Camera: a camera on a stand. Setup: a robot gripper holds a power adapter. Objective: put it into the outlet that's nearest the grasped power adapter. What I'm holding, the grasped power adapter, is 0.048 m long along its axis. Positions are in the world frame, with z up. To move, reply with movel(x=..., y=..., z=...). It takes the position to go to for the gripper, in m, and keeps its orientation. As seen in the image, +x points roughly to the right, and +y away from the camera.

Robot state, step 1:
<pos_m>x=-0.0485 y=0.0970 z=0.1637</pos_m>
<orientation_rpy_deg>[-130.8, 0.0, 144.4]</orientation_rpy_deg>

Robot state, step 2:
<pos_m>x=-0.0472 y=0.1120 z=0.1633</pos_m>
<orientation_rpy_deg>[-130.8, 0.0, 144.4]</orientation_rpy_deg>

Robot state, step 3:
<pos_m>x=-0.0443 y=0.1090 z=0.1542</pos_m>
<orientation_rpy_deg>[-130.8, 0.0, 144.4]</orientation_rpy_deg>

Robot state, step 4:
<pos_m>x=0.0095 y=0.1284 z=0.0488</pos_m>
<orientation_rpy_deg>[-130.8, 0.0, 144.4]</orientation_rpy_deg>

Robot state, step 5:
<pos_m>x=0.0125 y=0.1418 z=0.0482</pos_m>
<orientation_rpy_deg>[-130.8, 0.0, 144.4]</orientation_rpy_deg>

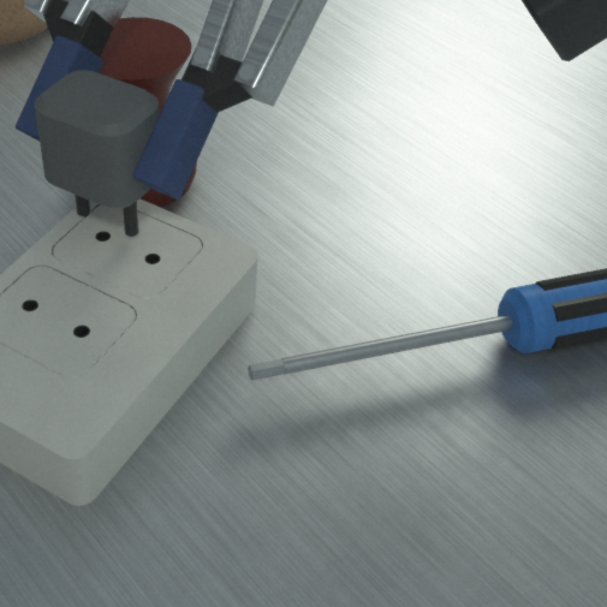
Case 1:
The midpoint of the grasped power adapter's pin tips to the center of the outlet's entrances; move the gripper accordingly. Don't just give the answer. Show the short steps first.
Now at x=0.0125 y=0.1418 z=0.0482
Move by x=0.0062 y=-0.0095 z=-0.0021
x: 0.0125 + 0.0062 = 0.0187
y: 0.1418 - 0.0095 = 0.1323
z: 0.0482 - 0.0021 = 0.0461
So: movel(x=0.0187, y=0.1323, z=0.0461)
